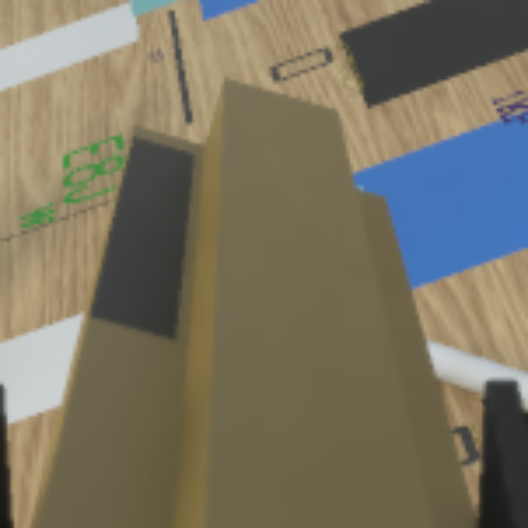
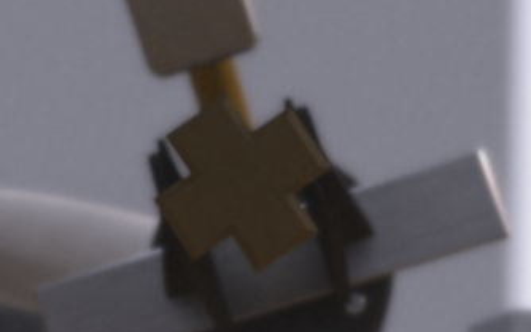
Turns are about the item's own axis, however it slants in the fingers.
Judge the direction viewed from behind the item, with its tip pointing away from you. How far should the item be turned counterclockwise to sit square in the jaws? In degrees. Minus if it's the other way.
17
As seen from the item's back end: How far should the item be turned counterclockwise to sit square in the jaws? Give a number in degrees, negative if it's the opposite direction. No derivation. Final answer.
17
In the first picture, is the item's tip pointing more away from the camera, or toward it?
away
